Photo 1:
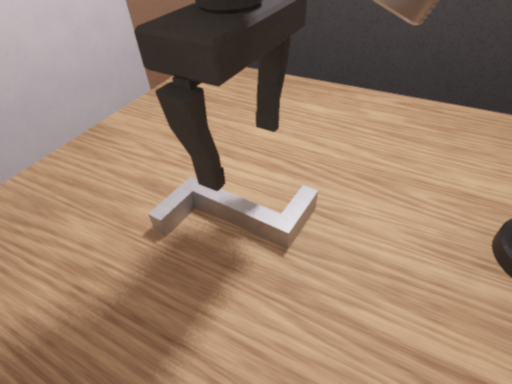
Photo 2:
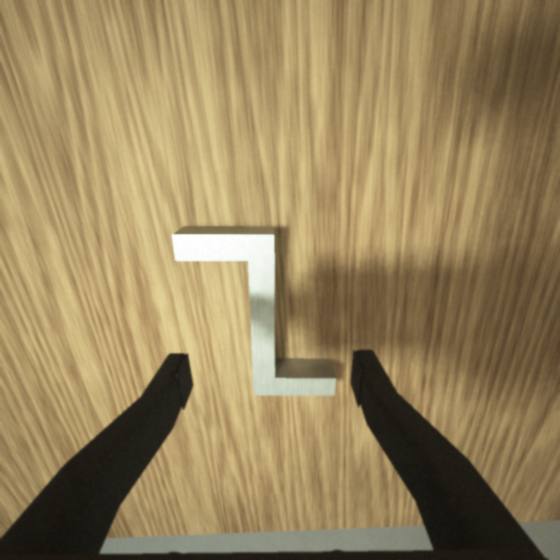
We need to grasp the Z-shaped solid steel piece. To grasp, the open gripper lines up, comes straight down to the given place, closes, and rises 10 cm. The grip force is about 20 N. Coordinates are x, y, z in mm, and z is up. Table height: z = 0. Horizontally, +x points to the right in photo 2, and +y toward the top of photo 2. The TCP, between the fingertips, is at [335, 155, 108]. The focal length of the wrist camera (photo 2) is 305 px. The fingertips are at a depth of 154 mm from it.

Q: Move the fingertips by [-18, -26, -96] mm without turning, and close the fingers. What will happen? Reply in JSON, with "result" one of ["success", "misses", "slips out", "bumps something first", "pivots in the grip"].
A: {"result": "success"}

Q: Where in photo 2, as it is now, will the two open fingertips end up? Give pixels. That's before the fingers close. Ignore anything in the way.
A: [204, 319] and [302, 317]

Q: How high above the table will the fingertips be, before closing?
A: 12 mm

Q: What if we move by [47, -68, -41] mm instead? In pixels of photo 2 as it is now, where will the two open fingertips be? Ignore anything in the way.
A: [282, 408] and [396, 406]

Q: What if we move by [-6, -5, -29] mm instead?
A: [195, 344] and [330, 341]

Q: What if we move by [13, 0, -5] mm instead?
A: [218, 362] and [374, 360]

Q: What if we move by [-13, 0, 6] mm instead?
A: [160, 378] and [326, 375]

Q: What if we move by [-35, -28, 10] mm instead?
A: [122, 426] and [281, 424]

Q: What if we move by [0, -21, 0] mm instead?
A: [195, 401] and [348, 398]

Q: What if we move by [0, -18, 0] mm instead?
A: [194, 396] and [348, 394]
